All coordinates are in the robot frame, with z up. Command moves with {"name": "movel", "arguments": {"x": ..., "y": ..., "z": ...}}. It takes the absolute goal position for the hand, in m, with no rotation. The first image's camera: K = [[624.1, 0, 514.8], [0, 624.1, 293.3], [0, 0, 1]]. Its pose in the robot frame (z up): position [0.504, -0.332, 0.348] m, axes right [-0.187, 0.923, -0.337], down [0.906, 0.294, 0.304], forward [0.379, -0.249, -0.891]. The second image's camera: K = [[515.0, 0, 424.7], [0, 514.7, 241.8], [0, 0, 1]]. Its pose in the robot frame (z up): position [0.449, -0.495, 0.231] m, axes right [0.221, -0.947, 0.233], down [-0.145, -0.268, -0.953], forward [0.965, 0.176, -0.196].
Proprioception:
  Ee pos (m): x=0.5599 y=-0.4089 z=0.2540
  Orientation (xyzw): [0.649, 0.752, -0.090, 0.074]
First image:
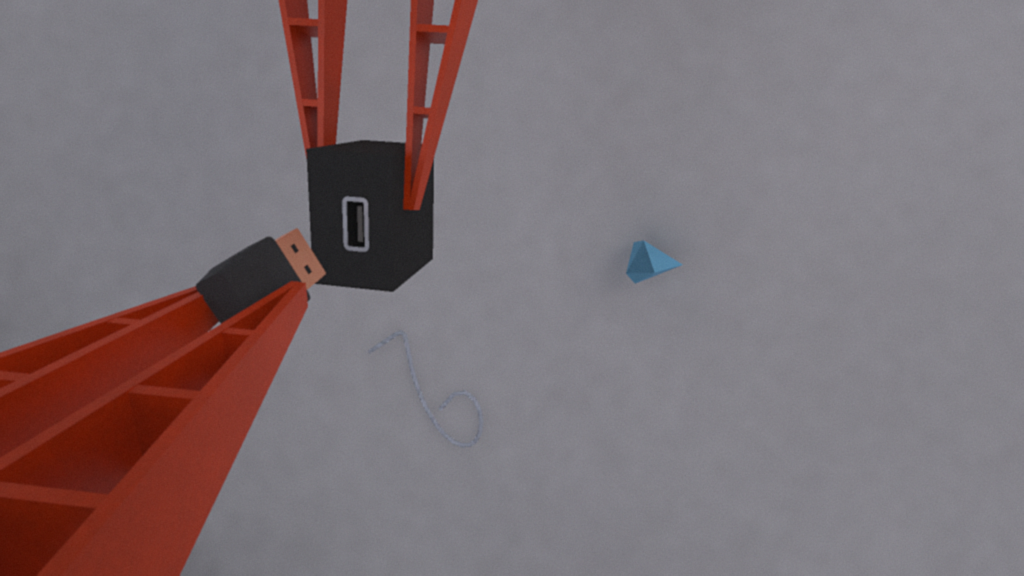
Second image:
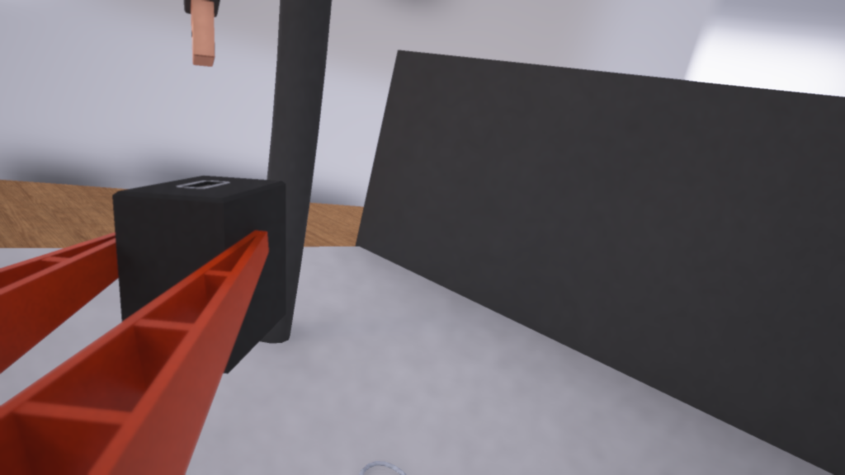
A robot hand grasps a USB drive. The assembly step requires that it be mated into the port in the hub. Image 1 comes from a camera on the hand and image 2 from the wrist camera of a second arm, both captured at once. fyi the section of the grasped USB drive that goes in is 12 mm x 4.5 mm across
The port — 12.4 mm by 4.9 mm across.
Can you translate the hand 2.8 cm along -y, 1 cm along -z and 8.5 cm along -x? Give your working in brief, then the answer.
Now at x=0.5599 y=-0.4089 z=0.2540
Move by x=-0.0850 y=-0.0280 z=-0.0100
x: 0.5599 - 0.0850 = 0.4749
y: -0.4089 - 0.0280 = -0.4369
z: 0.2540 - 0.0100 = 0.2440
Answer: {"name": "movel", "arguments": {"x": 0.4749, "y": -0.4369, "z": 0.2440}}
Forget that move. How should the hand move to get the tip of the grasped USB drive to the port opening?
{"name": "movel", "arguments": {"x": 0.5601, "y": -0.4137, "z": 0.2261}}
